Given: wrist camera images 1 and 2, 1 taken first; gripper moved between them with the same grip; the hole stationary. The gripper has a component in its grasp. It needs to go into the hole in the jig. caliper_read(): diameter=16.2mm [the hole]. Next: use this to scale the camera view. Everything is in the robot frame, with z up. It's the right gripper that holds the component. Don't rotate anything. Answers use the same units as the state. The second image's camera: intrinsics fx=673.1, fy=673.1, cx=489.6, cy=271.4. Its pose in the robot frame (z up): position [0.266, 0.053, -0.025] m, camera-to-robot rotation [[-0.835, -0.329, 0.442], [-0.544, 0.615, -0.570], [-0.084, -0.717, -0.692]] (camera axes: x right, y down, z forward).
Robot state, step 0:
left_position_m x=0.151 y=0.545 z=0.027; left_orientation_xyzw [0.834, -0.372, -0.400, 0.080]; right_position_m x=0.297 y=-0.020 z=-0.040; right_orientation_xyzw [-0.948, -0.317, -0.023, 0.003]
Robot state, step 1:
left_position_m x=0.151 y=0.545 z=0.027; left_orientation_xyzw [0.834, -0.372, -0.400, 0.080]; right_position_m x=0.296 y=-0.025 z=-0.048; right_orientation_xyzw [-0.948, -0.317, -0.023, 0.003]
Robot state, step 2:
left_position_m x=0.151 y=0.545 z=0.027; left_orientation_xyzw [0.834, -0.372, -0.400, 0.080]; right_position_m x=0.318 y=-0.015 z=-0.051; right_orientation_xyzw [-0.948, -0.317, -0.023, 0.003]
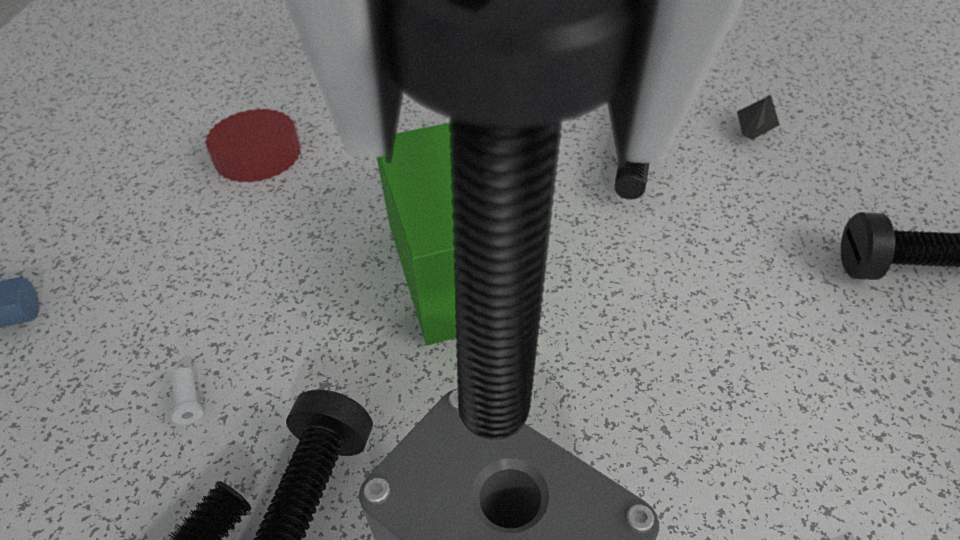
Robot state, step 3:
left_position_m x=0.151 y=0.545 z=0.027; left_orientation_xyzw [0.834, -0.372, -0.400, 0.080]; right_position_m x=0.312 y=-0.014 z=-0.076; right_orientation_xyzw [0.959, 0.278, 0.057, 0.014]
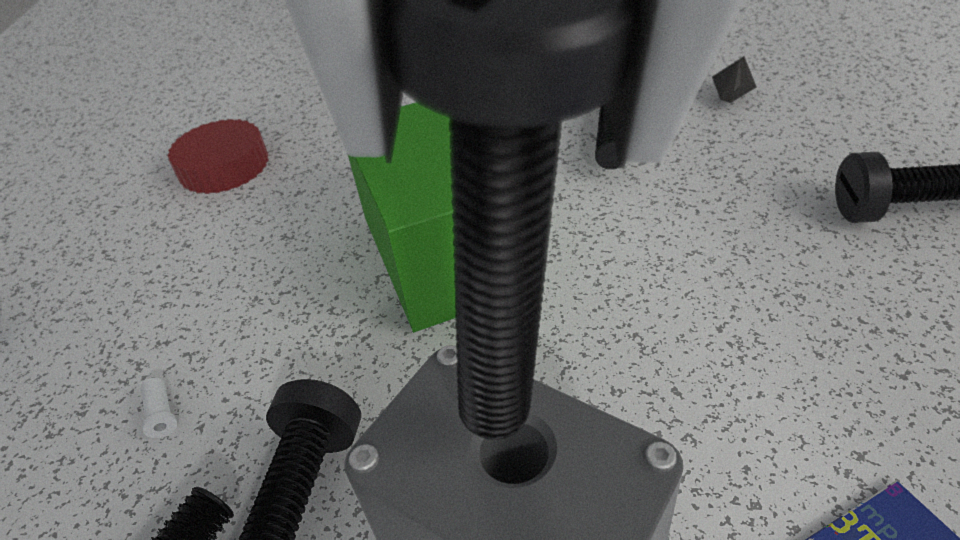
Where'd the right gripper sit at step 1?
x=0.296 y=-0.025 z=-0.048

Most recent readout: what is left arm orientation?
[0.834, -0.372, -0.400, 0.080]
